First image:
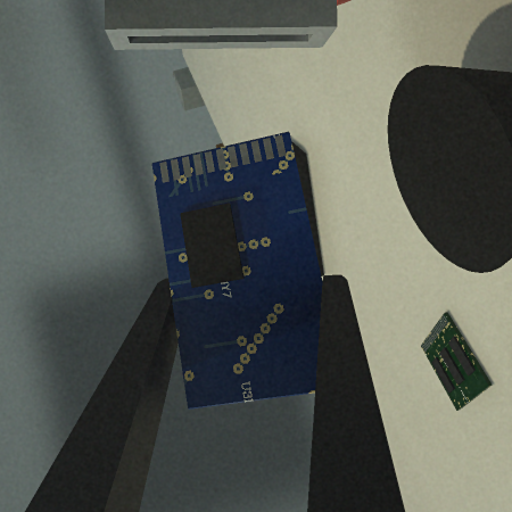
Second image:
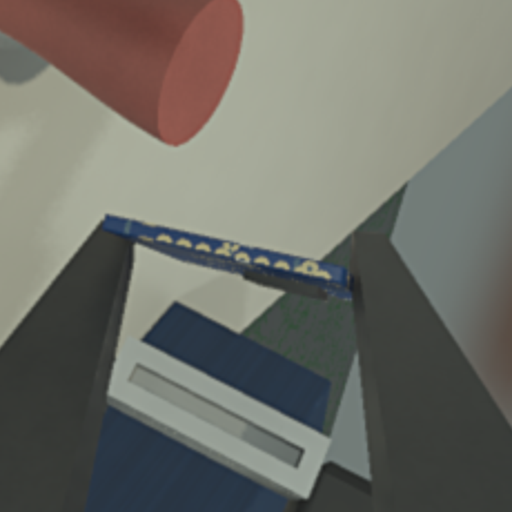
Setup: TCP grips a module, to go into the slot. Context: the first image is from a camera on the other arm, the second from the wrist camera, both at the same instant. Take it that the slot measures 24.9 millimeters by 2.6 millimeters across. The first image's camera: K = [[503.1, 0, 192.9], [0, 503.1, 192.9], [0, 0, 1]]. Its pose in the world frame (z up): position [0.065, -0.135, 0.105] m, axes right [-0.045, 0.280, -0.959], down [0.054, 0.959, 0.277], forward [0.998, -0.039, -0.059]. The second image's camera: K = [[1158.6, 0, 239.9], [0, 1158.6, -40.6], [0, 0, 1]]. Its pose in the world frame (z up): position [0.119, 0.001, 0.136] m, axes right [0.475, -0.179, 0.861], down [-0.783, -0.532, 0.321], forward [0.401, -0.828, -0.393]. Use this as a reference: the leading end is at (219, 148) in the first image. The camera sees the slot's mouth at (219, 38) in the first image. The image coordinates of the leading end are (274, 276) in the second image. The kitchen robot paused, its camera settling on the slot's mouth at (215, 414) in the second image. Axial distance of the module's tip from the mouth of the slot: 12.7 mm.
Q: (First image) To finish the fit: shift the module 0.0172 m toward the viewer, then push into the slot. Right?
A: Not yet. Swing the module's rear end 9 degrees to the left and 10 degrees away from the viewer, pivoting on its leading end. Turn it 12 degrees clockwise, as seen from its rear end. Then make that move, and slide it straight in.
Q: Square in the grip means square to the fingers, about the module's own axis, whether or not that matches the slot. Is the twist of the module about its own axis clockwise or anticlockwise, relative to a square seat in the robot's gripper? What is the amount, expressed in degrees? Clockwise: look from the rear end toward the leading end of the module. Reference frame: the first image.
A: clockwise, 10 degrees
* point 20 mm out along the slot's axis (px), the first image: (221, 184)
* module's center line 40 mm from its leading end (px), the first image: (264, 396)
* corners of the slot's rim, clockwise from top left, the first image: (127, 36), (312, 34), (308, 41), (129, 43)
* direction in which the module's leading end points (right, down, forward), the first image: [-0.16, -0.96, 0.24]
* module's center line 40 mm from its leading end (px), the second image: (220, 247)
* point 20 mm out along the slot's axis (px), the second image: (222, 402)
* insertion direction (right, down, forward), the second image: [-0.06, 0.43, 0.90]
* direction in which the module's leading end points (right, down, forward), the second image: [0.16, 0.32, 0.93]
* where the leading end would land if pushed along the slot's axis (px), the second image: (266, 292)
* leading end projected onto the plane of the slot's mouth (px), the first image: (218, 74)
